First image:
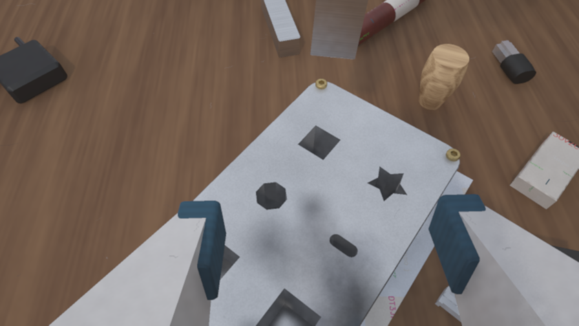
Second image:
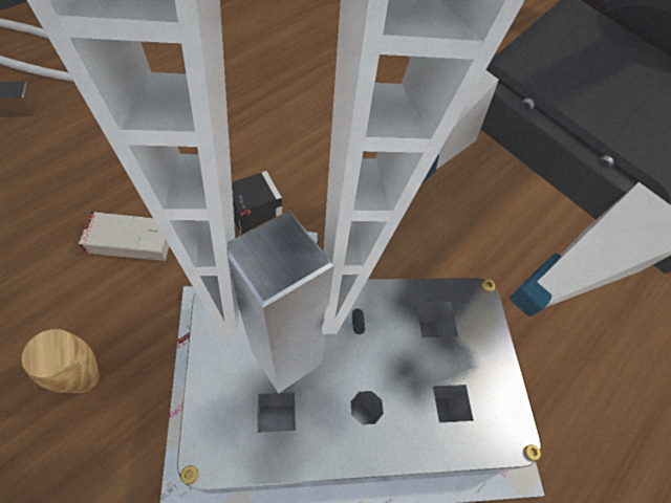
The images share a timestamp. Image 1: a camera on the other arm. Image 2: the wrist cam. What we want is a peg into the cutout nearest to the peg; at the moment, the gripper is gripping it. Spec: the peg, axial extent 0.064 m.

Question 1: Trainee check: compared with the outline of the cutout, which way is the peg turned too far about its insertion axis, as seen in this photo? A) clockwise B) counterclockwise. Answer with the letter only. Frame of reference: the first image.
B
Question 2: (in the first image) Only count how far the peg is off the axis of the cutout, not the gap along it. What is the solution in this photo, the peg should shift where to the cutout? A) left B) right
A
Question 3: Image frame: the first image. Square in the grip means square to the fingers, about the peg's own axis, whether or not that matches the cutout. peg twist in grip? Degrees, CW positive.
-32°
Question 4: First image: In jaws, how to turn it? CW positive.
+32°
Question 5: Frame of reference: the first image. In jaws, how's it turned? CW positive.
-32°
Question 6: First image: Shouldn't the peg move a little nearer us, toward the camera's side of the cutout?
No
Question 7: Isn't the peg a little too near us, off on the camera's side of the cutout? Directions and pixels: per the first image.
Yes
